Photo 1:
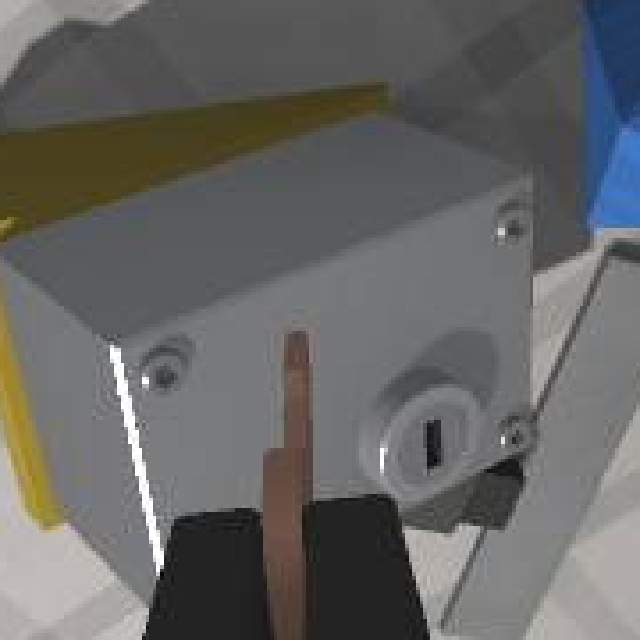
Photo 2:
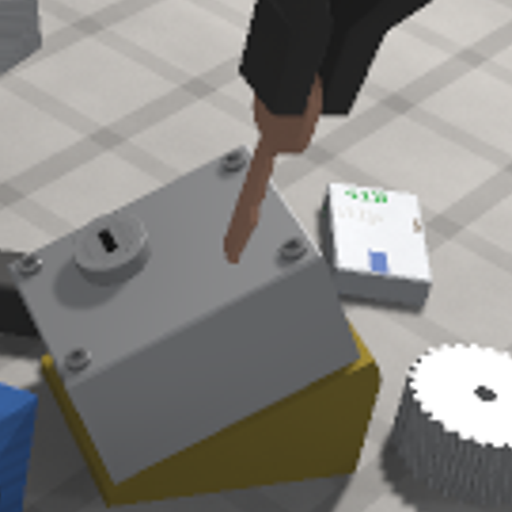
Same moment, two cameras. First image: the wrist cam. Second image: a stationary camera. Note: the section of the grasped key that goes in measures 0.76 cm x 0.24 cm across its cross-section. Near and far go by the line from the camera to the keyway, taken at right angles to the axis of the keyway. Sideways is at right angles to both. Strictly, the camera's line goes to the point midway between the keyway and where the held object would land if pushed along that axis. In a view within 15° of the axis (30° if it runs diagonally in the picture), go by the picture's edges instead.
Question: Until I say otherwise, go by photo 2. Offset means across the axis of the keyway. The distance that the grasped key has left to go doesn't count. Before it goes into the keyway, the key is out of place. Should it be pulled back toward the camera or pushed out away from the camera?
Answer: Pushed out

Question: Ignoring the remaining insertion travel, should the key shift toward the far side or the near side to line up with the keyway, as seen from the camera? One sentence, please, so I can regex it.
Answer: It should shift toward the far side.

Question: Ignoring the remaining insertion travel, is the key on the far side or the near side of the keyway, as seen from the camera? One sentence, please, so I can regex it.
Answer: It is on the near side.

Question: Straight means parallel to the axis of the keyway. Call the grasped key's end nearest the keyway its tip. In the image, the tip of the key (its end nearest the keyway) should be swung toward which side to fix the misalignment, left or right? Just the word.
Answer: right

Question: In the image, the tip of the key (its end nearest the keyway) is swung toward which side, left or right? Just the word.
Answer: left

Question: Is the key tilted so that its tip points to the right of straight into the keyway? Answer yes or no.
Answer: no

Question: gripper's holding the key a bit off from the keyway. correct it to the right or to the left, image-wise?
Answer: to the left

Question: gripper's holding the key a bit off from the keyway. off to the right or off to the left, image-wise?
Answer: to the right

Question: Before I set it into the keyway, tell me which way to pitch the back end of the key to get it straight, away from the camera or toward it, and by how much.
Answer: Toward the camera by 4°

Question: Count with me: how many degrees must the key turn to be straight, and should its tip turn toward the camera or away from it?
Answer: 4 degrees, away from the camera.
